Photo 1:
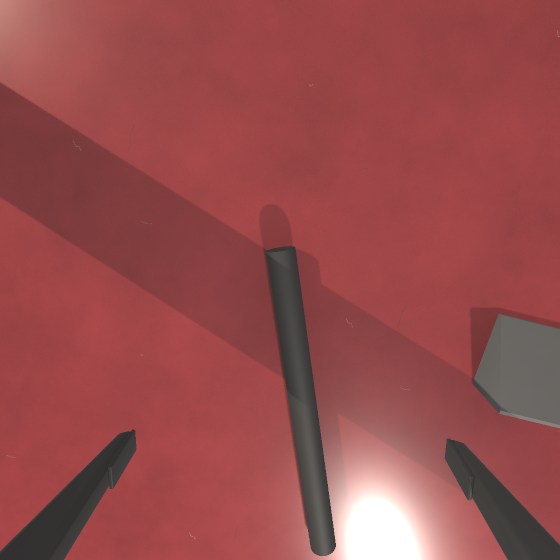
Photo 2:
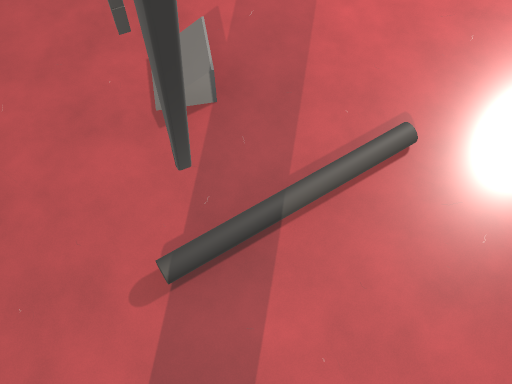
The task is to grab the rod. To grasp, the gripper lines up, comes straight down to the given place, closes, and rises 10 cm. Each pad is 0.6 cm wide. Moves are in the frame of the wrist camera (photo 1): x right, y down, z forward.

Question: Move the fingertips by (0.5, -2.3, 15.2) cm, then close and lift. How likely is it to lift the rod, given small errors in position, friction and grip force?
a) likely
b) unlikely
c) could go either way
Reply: b

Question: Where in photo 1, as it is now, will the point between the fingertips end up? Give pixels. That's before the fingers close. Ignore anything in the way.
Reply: (291, 308)

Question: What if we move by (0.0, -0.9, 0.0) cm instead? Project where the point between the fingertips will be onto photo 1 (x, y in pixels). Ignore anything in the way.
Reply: (289, 406)

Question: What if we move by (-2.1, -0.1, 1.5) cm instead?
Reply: (212, 419)

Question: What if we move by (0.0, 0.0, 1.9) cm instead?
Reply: (287, 418)

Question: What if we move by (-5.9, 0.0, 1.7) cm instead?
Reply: (79, 421)
